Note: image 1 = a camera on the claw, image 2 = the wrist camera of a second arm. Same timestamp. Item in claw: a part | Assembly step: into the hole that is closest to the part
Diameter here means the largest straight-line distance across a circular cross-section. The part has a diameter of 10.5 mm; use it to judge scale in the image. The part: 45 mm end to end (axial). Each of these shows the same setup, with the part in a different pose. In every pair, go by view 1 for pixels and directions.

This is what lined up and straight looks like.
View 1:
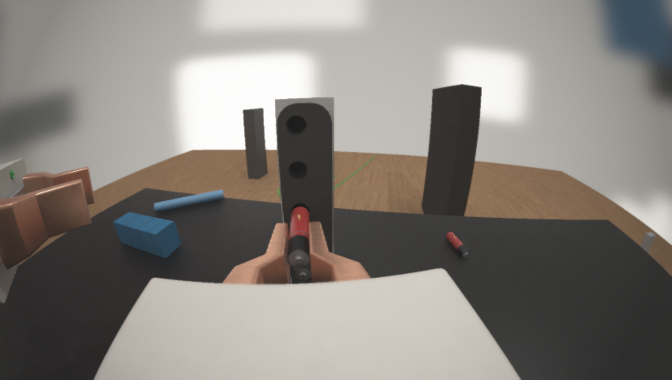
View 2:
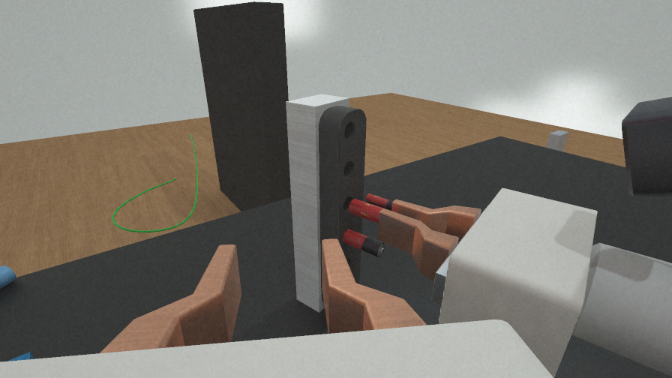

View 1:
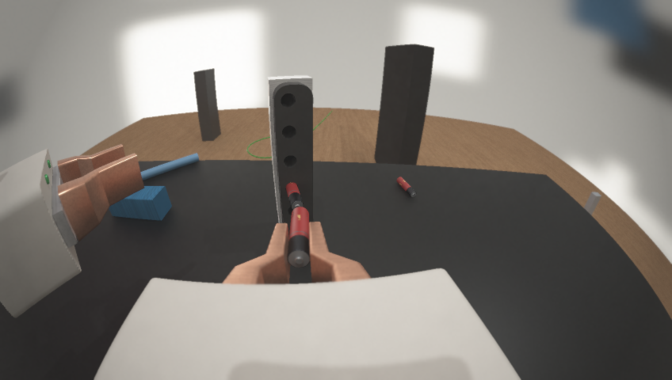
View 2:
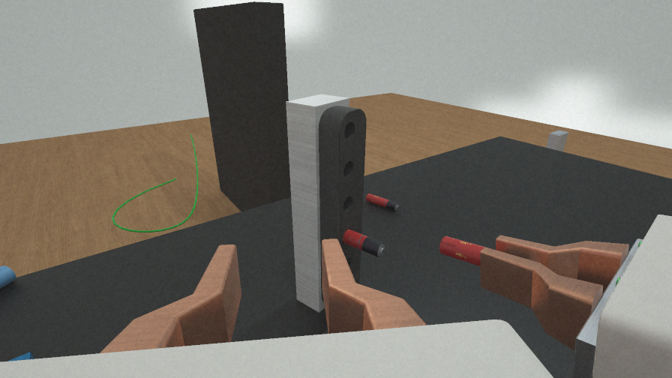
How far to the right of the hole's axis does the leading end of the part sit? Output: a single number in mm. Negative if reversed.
-5
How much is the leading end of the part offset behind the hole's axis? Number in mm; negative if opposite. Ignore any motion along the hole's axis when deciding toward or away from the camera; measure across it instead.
1
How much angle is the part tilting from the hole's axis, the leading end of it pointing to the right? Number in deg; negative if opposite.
9
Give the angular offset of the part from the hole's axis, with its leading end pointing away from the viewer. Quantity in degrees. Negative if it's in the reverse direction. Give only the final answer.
13

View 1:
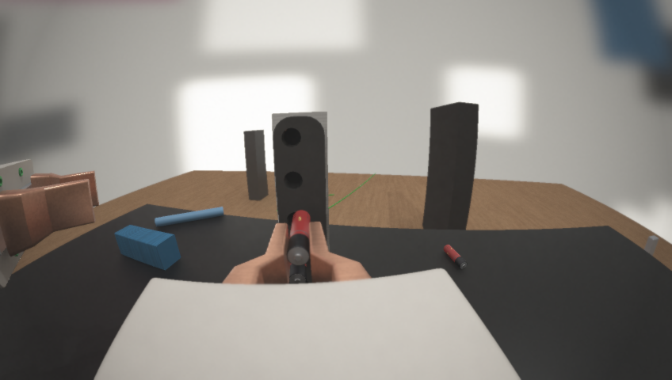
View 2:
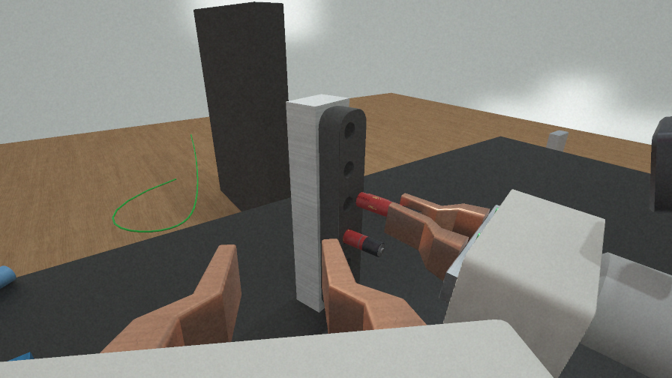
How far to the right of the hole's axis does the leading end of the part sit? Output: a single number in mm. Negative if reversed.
4
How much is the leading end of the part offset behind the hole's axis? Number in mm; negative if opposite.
-5
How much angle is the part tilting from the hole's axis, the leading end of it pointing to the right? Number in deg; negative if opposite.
1
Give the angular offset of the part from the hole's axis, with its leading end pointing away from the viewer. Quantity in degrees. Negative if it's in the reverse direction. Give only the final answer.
0

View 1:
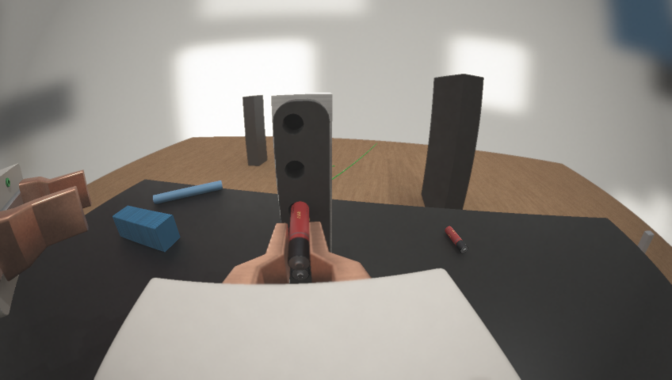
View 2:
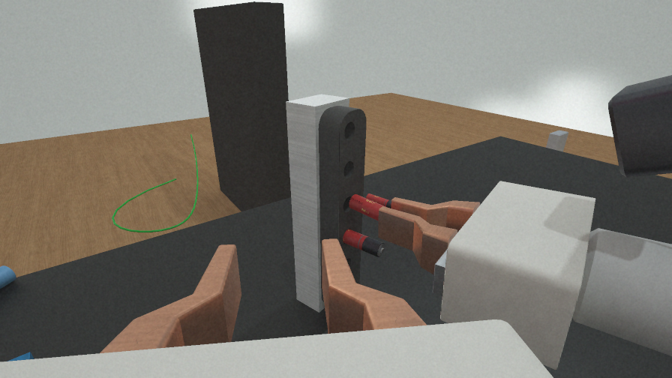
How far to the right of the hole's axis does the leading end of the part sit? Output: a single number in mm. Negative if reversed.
1
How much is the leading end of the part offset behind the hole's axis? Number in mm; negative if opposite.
-3
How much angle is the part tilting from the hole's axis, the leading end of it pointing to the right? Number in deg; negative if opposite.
0
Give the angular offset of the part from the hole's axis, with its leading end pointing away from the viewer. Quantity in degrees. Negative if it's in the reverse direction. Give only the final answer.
-5
